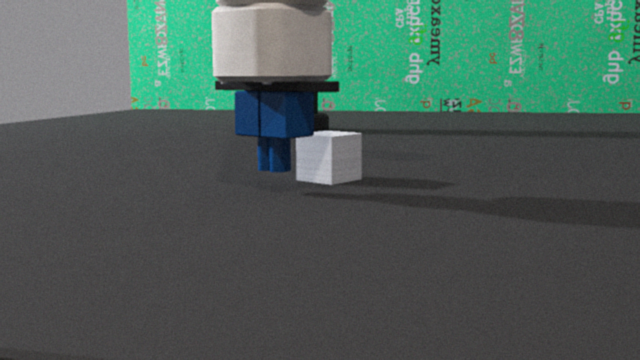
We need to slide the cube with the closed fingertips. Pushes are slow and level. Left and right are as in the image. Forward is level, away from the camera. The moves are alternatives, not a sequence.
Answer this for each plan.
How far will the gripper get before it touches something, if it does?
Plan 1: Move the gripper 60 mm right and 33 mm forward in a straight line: About 36 mm
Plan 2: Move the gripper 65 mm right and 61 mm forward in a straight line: About 34 mm
